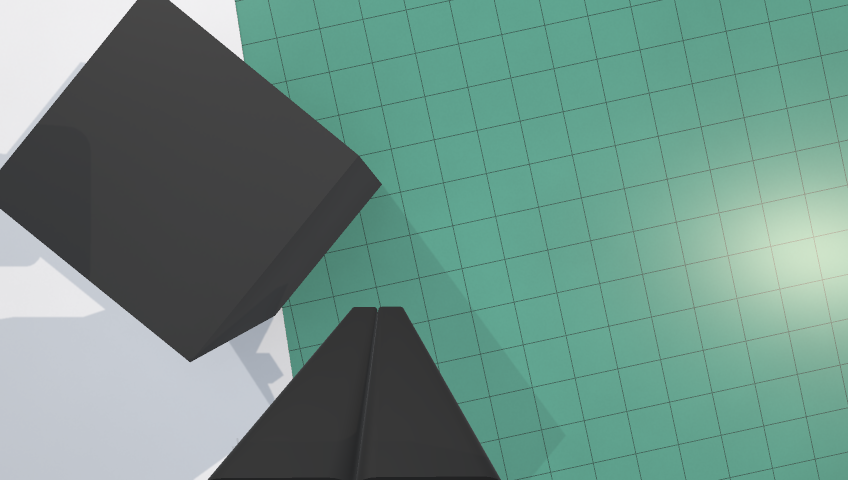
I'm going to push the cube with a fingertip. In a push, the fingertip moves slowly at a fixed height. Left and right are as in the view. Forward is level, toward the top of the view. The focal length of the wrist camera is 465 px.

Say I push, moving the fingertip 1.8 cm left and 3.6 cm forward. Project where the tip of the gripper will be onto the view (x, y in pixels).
[303, 178]

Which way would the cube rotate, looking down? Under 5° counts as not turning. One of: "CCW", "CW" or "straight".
CCW
